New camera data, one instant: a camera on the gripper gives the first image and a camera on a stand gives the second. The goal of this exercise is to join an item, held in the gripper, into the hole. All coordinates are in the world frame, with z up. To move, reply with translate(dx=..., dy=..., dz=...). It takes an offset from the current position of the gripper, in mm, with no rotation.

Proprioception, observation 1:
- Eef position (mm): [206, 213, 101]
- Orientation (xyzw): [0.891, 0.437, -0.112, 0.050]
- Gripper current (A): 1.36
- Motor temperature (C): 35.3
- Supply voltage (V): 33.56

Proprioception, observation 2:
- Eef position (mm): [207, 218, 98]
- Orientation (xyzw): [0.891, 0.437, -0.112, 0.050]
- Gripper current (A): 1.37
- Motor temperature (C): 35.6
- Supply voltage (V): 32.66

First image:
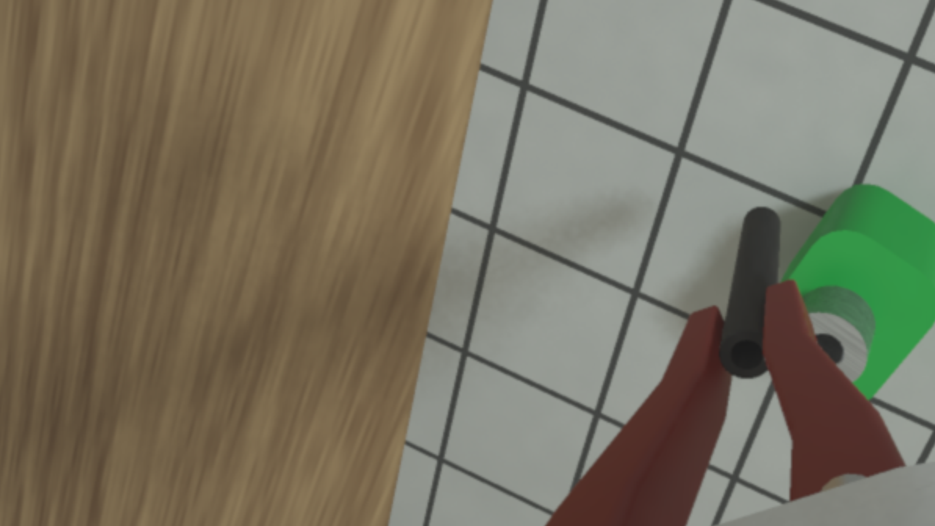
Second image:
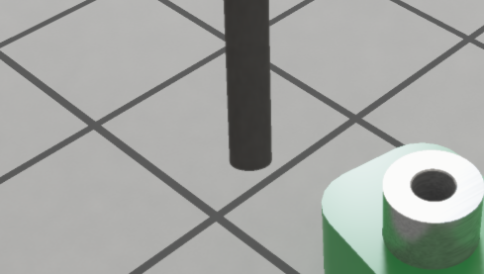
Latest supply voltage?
32.66 V
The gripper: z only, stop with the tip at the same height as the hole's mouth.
translate(dx=0, dy=0, dz=-6)
